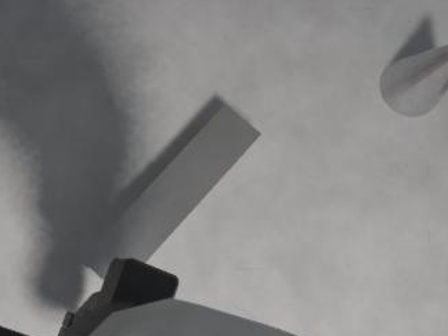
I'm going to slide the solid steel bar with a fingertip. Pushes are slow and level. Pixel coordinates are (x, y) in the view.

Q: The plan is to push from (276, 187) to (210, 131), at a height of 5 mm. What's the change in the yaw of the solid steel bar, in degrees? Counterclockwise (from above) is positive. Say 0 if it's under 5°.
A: 23
